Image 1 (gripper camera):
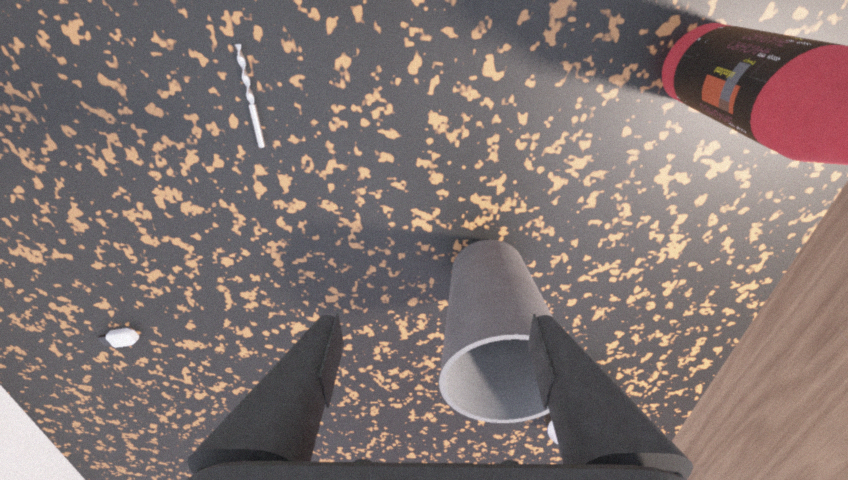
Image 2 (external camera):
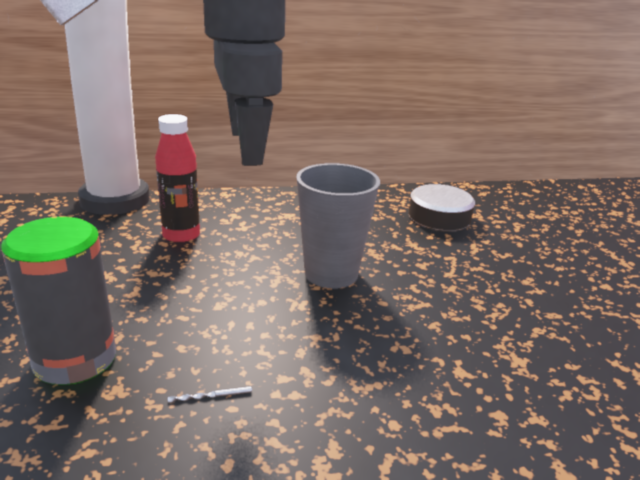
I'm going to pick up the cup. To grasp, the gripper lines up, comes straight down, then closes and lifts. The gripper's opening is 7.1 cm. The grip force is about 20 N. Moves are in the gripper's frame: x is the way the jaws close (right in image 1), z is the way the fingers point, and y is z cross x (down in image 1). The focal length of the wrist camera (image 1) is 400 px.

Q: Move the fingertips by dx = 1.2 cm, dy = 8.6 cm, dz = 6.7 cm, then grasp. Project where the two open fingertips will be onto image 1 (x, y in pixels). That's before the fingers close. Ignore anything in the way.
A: (398, 346) and (510, 346)

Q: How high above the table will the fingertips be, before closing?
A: 9.7 cm

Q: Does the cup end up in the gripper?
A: Yes.

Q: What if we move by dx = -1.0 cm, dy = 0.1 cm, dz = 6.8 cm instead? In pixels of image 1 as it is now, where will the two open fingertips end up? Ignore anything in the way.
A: (347, 235) and (484, 234)

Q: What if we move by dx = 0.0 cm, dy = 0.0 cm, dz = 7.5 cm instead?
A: (368, 225) and (501, 224)
